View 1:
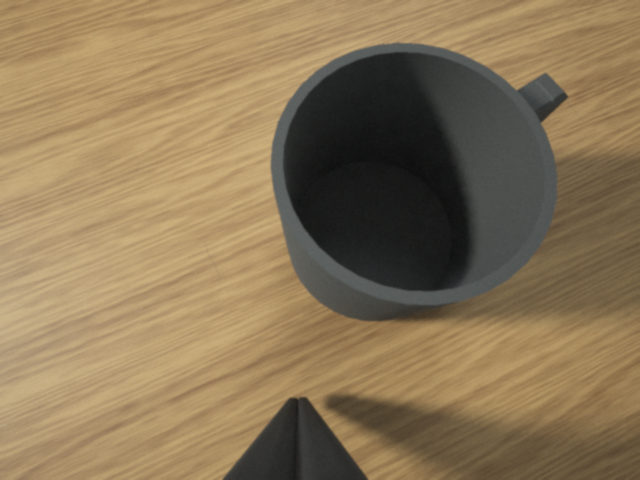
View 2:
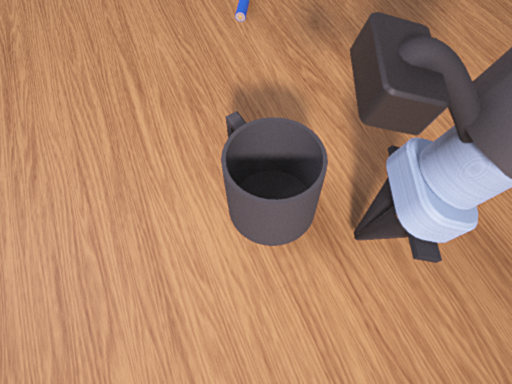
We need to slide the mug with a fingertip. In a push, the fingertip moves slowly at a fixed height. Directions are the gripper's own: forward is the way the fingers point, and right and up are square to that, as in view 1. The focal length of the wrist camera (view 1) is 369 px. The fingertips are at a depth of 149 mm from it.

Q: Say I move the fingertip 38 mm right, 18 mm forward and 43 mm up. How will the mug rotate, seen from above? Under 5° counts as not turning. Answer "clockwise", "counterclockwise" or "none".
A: counterclockwise

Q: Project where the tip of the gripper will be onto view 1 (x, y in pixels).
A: [382, 285]

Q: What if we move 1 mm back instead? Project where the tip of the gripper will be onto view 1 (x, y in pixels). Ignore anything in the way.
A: [297, 403]
